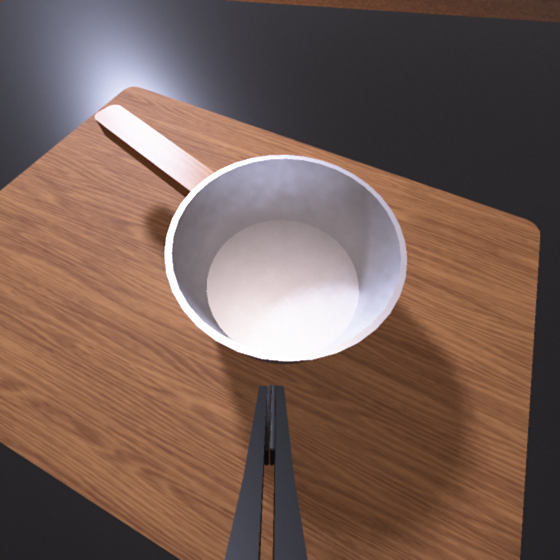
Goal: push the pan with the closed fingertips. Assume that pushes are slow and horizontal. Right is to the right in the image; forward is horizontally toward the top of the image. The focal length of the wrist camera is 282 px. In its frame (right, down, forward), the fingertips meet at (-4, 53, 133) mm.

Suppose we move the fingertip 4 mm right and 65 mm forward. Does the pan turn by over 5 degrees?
No.

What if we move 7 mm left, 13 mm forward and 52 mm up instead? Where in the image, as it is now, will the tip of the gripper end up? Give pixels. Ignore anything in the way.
(250, 336)

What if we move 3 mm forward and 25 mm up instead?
(271, 379)

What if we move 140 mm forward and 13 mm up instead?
(274, 157)

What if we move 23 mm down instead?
(271, 395)

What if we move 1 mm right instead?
(274, 392)

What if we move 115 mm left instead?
(21, 391)

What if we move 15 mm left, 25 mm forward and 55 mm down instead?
(250, 359)
